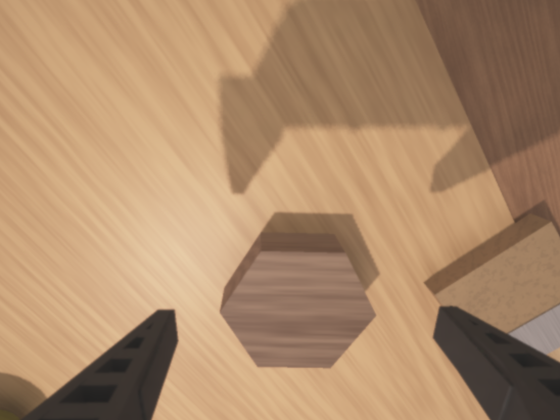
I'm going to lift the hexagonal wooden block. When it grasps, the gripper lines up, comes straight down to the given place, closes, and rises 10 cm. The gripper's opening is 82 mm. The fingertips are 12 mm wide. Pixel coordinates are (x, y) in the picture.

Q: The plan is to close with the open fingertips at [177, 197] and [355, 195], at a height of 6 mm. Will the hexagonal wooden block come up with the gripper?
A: No
